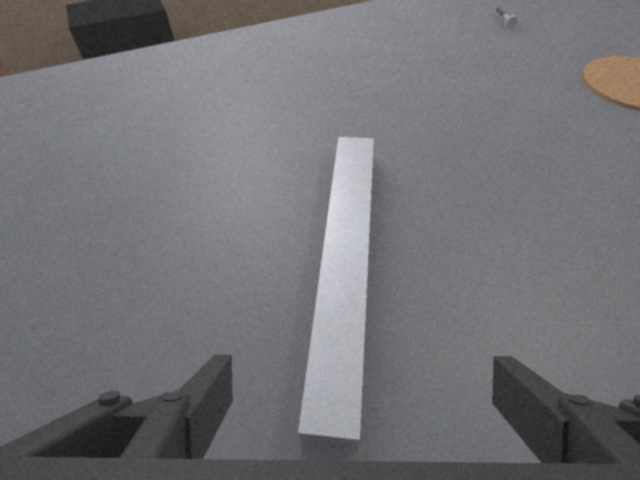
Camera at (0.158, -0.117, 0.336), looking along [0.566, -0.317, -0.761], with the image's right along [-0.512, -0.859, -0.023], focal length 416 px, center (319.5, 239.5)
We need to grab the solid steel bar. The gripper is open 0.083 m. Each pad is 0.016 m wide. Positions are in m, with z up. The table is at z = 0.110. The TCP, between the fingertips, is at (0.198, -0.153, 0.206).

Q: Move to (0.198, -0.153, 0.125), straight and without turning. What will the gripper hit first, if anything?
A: Nothing

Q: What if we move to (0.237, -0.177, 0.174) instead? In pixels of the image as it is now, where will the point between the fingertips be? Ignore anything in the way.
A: (352, 305)

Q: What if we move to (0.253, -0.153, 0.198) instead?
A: (284, 273)

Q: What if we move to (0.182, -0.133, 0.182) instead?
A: (336, 479)

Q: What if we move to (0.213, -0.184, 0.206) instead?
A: (407, 300)
